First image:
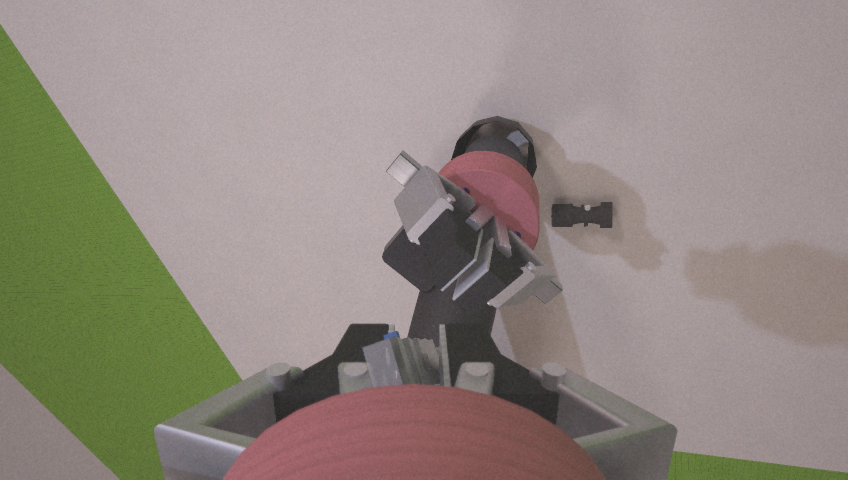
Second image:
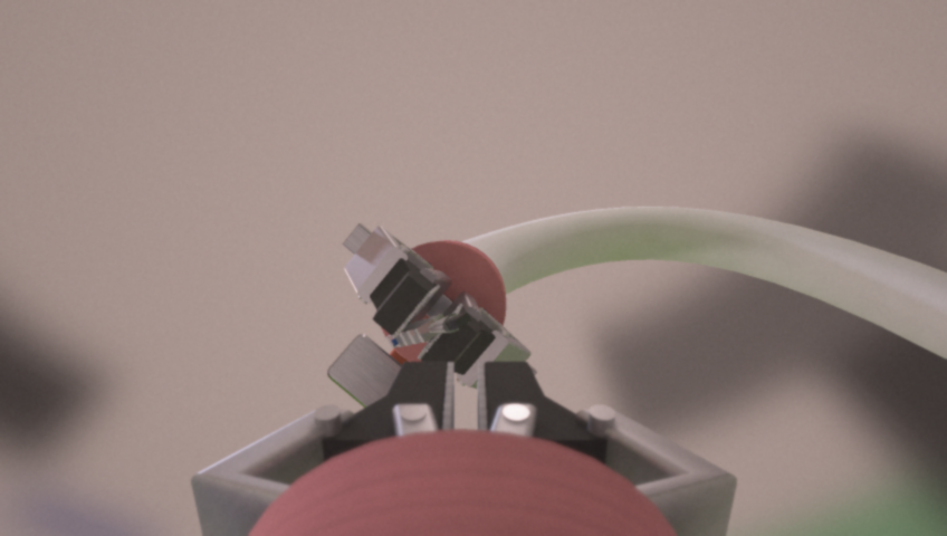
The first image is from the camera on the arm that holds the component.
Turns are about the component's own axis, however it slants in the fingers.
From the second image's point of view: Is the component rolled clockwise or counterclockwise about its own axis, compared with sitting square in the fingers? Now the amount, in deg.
18° clockwise
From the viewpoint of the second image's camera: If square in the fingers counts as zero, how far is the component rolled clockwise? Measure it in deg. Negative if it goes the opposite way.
18
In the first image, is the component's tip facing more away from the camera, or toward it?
Away
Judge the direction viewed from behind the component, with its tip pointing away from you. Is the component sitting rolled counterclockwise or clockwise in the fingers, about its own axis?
Counterclockwise
